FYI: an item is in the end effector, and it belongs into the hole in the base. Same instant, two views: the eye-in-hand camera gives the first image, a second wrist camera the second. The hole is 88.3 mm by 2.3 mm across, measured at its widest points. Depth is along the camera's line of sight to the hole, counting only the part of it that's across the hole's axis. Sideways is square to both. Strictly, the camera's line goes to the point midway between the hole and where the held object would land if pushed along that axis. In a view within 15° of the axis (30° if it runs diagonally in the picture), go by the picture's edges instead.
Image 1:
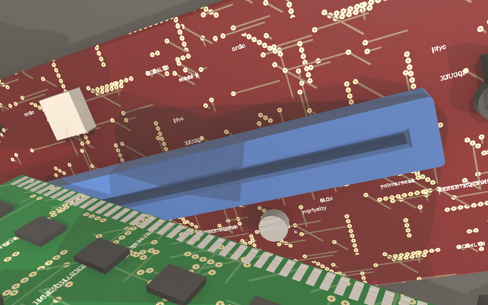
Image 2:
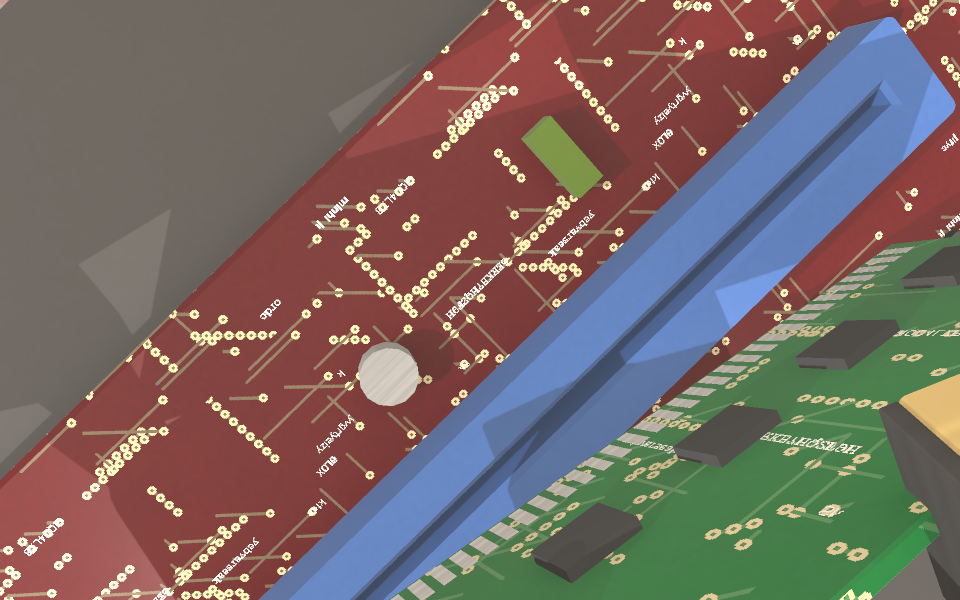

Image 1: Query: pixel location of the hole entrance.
(183, 187)
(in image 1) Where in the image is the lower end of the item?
(192, 231)
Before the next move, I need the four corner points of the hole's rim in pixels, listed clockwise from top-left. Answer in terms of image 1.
(19, 218), (396, 134), (399, 146), (24, 227)
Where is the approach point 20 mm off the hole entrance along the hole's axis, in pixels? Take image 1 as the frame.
(142, 240)
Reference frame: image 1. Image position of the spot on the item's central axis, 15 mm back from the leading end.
(131, 288)
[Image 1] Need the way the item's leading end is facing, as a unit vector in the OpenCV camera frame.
[0.48, -0.39, 0.79]
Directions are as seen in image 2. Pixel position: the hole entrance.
(589, 387)
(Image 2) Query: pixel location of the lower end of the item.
(572, 479)
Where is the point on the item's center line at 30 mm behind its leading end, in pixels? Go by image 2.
(849, 568)
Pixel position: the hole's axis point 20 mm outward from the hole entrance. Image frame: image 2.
(662, 453)
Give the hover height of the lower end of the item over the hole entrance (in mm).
16.1 mm
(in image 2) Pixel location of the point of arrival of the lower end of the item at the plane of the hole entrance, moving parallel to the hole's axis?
(529, 421)
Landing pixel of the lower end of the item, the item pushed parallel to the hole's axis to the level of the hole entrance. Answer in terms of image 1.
(217, 189)
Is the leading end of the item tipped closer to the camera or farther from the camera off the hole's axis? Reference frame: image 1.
Closer
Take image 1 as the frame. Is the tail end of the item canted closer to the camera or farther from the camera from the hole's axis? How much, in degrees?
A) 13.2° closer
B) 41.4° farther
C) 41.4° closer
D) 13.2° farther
D
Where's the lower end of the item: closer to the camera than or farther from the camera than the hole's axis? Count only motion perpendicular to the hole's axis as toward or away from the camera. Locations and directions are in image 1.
Closer
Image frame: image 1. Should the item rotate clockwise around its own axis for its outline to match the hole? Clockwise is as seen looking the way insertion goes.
No
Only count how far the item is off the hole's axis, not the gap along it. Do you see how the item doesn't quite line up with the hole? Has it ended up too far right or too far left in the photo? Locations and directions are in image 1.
It's ended up too far right.
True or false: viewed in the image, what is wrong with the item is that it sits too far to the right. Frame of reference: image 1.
True
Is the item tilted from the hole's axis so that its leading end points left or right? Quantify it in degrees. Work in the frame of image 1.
Right, 11.6°
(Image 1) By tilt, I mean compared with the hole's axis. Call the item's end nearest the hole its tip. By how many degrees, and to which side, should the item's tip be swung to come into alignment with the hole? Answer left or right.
11.6 degrees, left
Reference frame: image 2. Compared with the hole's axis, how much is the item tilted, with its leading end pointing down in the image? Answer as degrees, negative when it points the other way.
11.3
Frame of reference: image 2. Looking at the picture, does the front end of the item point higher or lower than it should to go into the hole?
lower
